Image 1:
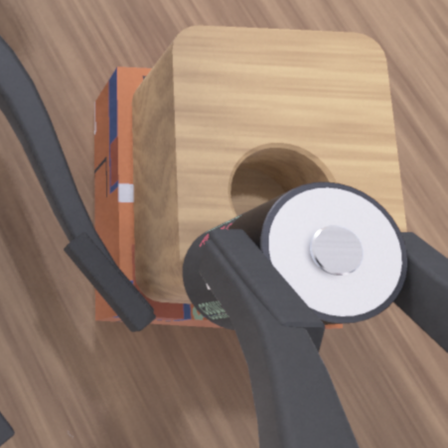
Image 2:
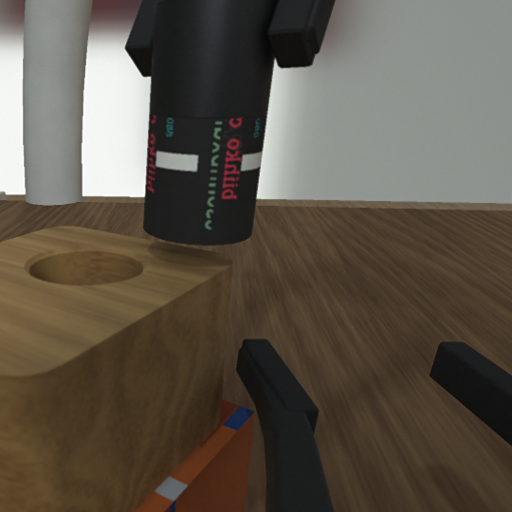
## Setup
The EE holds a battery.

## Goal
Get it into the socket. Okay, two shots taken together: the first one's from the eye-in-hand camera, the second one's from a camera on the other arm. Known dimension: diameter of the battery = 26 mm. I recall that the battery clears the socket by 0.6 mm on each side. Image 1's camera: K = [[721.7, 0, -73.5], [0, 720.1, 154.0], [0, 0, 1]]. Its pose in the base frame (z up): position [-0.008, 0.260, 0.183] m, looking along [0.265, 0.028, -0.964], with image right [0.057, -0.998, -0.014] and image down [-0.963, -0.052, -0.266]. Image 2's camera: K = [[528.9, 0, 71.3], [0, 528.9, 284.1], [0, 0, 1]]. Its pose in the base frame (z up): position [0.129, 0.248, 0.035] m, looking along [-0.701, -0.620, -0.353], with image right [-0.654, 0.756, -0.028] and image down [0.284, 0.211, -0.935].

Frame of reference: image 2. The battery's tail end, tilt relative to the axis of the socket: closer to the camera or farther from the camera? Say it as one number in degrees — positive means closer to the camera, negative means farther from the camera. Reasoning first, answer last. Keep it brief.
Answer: Tip at (196, 230)
30 mm back along its center line: (207, 101)
If it were straight, that would be at (203, 101)
The difference has a component of 0.2 px closer to the camera
At about 0.49 px/mm, that's 0.2 / 0.49 = 0.4 mm
Its tail end leans asin(0.4 / 30) = 1° that way, so its tip points farther from the camera
=> +1
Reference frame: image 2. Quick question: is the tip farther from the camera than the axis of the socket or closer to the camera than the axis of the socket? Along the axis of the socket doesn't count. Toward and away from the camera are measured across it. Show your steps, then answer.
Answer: Image 2: tip at (196, 230), socket at (85, 263)
Image 1: tip at (234, 277), socket at (284, 195)
Let g be the gap along the axis, d the offset away from image 2's camera, and s the offset to the right in image 2
s ≈ 26.3 mm
In image 2 it looks 7.5 mm out along the axis: 0.95 g + 0.31 d - 0.03 s = 7.5
In image 1 it looks 13.0 mm across the axis (down is positive): 0.99 d + 0.11 s = 13.0
Solving: g = 5.4 mm, d = 10.2 mm
=> Farther
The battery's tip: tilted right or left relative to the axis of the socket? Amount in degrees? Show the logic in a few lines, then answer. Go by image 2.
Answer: Tip at (196, 230)
30 mm back along its center line: (207, 101)
If it were straight, that would be at (203, 101)
The difference has a component of 4.2 px right
At about 4.55 px/mm, that's 4.2 / 4.55 = 0.9 mm
Its tail end leans asin(0.9 / 30) = 2° that way, so its tip points left
=> 2° left
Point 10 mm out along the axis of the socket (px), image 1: (302, 187)
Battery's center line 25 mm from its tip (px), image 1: (277, 265)
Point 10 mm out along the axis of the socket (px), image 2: (85, 222)
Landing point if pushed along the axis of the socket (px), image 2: (195, 252)
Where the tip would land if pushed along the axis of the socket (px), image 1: (226, 279)
